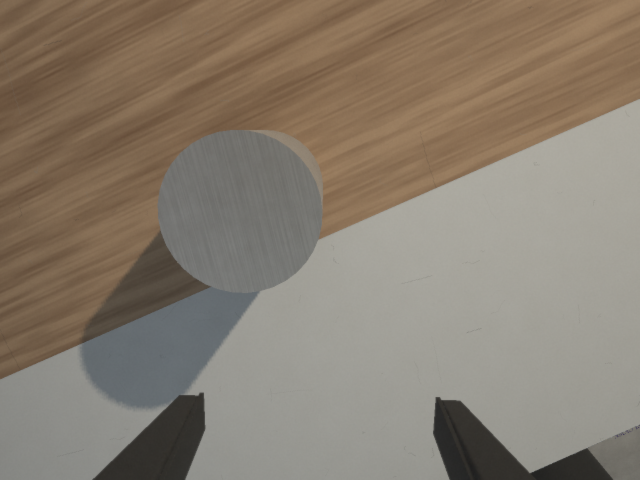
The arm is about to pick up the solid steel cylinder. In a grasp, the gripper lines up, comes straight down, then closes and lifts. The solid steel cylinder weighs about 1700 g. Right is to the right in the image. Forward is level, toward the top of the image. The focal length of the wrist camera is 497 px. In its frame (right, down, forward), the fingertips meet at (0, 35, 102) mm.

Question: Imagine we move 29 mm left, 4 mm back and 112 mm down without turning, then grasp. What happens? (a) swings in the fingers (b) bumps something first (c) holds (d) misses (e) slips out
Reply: e

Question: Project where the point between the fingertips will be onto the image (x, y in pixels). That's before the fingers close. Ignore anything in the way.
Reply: (254, 276)

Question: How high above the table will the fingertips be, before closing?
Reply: 52 mm
